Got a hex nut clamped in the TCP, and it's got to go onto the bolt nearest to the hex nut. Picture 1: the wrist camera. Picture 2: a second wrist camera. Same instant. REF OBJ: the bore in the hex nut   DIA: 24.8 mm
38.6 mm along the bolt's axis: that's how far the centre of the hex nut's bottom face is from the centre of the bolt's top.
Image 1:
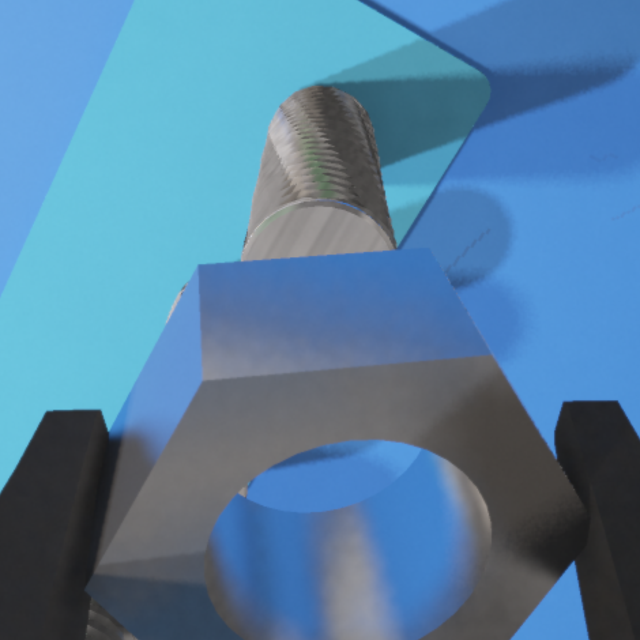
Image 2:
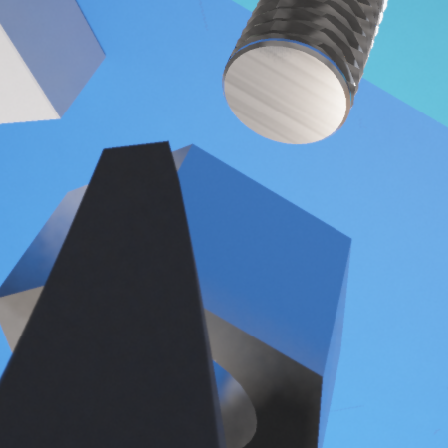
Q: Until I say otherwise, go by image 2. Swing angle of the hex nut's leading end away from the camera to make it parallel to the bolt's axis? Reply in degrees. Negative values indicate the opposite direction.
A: -9

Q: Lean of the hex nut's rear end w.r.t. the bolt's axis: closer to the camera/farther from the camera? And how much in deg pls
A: Closer, 9°

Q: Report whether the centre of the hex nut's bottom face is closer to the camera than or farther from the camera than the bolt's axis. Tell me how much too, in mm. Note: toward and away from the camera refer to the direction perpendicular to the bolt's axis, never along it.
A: Farther, 0.1 mm
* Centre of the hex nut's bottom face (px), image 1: [318, 420]
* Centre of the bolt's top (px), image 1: [319, 277]
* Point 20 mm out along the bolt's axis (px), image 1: [319, 341]
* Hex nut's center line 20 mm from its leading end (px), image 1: [349, 555]
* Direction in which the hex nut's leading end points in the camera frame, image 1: [-0.15, -0.44, 0.88]
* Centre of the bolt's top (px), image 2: [283, 98]
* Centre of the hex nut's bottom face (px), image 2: [205, 271]
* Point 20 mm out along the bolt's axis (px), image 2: [248, 178]
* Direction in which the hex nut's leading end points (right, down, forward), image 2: [0.34, -0.62, 0.71]
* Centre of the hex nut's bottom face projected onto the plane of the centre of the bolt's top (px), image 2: [281, 97]
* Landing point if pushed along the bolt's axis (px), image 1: [319, 275]
